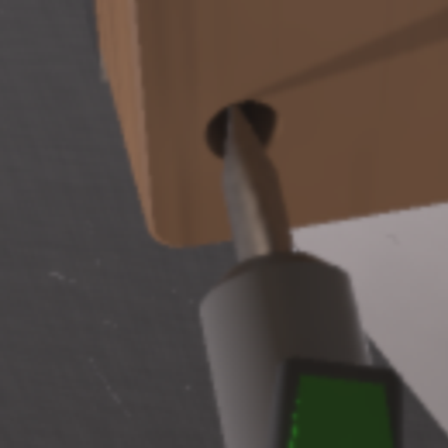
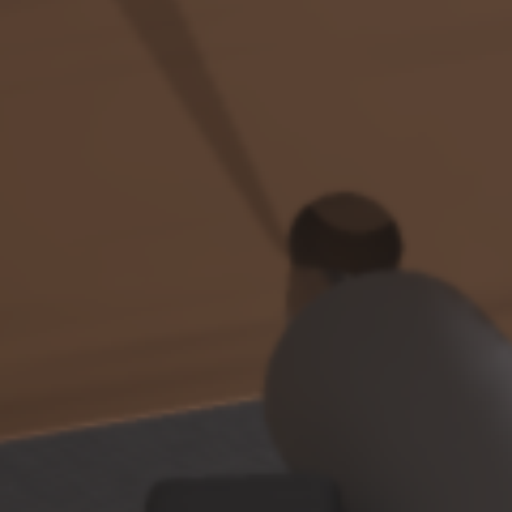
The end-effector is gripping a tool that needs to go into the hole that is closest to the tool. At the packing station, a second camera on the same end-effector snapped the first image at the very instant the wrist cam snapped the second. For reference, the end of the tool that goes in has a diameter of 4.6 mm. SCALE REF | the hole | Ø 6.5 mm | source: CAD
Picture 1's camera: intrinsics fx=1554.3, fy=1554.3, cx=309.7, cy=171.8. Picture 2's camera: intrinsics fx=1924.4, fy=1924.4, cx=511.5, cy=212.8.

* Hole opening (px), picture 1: (243, 131)
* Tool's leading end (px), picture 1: (234, 106)
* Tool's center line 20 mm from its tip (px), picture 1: (282, 328)
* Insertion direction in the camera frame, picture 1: [-0.25, -0.64, 0.73]
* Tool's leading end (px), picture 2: (295, 269)
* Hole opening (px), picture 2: (344, 246)
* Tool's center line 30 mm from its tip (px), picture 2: (467, 497)
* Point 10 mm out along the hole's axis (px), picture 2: (331, 317)
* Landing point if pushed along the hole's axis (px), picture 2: (295, 267)
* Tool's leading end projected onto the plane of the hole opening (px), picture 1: (233, 104)
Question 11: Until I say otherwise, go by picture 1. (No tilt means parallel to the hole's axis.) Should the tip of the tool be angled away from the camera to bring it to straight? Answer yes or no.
yes
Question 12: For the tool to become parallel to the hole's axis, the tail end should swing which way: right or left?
Right
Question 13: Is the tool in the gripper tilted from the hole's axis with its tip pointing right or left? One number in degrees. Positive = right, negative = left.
6
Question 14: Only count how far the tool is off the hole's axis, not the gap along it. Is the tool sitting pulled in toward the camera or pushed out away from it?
Pulled in toward the camera, 3 mm.
